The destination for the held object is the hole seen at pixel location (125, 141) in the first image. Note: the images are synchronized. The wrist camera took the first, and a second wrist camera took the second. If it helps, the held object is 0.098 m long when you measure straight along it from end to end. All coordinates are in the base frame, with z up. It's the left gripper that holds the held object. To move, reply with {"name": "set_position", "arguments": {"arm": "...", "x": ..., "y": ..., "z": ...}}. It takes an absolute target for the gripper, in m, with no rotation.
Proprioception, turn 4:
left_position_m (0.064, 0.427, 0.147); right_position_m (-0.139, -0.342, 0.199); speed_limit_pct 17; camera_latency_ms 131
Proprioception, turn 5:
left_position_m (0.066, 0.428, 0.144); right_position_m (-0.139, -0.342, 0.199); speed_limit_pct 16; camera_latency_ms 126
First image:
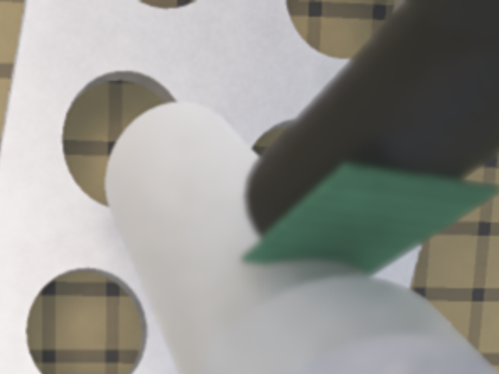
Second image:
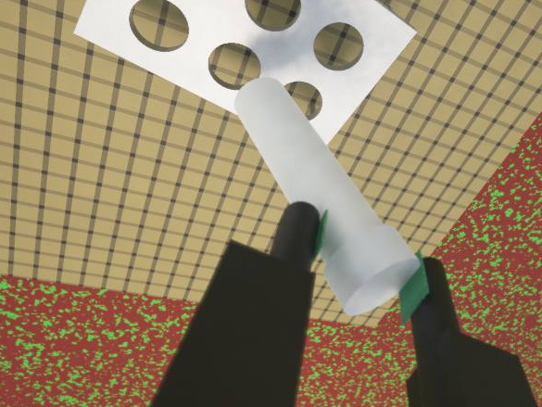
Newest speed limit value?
16%
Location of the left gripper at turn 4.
(0.064, 0.427, 0.147)
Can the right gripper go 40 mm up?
{"name": "set_position", "arguments": {"arm": "right", "x": -0.139, "y": -0.342, "z": 0.239}}
